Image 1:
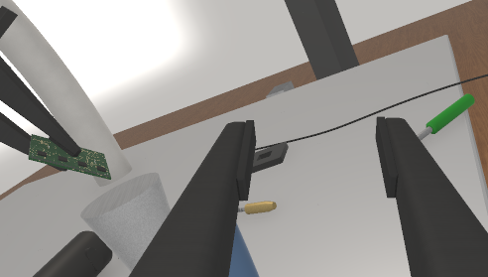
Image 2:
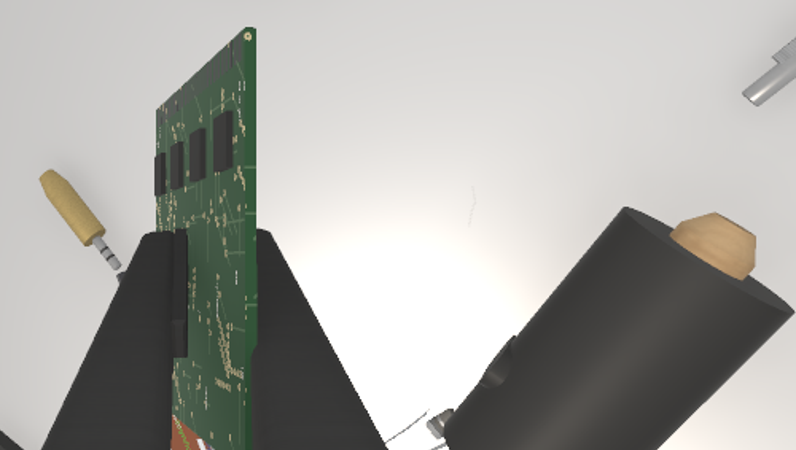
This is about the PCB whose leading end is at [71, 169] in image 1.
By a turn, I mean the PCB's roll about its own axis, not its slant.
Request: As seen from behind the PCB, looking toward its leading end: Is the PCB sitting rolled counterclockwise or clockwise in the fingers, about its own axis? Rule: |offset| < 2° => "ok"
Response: Clockwise

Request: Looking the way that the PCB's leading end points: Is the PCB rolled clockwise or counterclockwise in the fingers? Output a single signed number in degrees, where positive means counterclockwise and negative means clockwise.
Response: -15

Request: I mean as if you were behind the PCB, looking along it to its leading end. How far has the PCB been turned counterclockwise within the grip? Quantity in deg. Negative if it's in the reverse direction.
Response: -15
